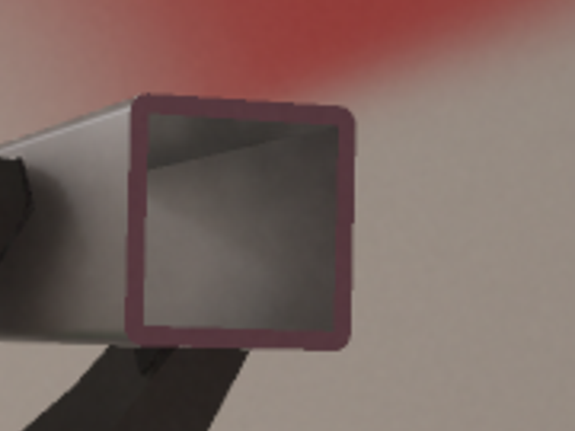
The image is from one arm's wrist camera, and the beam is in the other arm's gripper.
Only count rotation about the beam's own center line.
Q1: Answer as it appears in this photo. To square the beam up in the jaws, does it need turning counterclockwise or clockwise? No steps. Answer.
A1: clockwise
